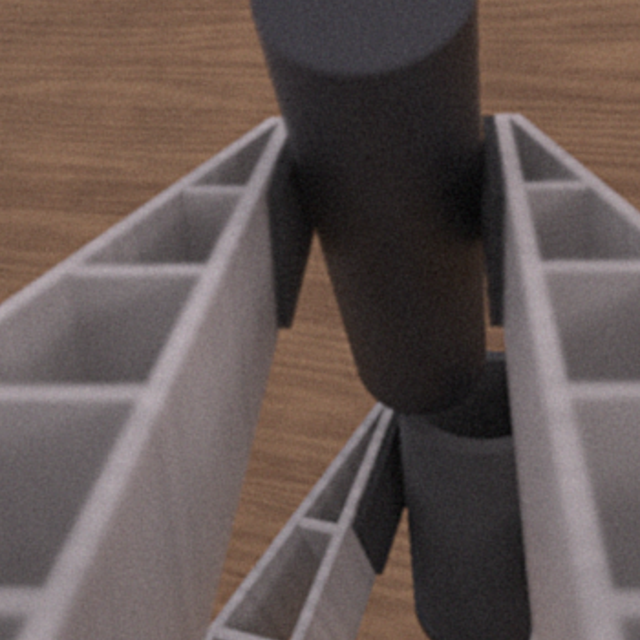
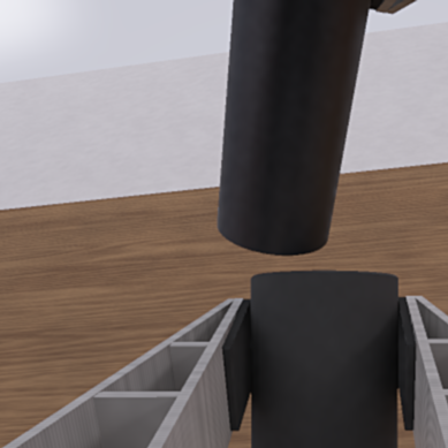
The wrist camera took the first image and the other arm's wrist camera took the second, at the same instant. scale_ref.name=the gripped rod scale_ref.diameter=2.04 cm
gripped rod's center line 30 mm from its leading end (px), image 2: (295, 55)
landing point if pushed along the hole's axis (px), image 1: (423, 397)
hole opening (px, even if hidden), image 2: (324, 276)
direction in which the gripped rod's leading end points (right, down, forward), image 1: [0.08, 0.55, 0.83]
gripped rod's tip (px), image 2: (273, 229)
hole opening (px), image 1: (485, 396)
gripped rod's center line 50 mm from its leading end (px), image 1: (392, 177)
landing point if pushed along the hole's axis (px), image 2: (273, 275)
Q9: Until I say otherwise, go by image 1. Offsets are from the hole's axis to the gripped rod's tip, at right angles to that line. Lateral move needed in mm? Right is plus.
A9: 10 mm
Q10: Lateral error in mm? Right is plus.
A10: -10 mm
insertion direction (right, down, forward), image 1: [0.06, 0.92, 0.38]
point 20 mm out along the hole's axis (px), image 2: (324, 168)
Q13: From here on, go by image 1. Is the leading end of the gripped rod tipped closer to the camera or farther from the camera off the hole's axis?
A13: farther
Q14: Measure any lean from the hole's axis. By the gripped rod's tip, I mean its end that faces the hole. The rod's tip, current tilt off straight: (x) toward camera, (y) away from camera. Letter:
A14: y
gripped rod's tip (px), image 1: (420, 351)
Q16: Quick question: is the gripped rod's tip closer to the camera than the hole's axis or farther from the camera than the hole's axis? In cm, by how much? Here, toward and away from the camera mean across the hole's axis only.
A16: farther, 0.1 cm
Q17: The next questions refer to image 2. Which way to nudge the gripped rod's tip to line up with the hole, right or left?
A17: right
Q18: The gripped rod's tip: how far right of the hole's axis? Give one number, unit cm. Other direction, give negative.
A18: -0.9
